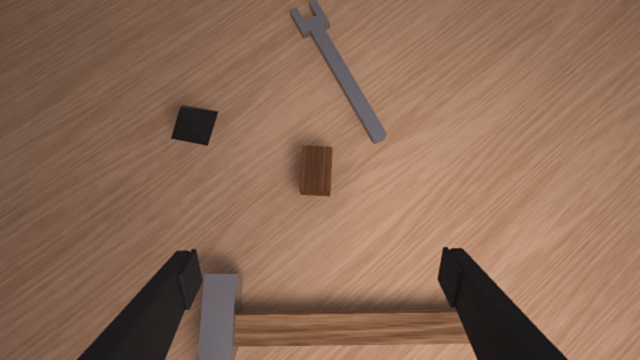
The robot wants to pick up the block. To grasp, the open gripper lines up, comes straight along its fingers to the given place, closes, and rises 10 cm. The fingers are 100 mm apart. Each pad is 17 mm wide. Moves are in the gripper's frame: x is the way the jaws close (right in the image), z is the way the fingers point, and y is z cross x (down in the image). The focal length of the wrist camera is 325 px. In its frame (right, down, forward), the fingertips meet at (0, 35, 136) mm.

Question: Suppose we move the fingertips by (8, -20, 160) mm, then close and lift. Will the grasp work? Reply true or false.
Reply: false

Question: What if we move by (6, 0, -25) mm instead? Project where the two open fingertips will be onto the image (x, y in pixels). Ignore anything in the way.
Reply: (193, 311) and (480, 308)

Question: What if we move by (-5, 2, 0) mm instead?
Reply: (189, 268) and (428, 266)

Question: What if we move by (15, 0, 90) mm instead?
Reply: (267, 177) and (417, 175)

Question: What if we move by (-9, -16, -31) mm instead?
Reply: (131, 290) and (453, 288)

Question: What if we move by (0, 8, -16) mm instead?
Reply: (189, 310) and (451, 308)

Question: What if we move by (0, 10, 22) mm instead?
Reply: (218, 252) and (421, 250)

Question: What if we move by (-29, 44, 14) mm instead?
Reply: (166, 316) and (360, 314)
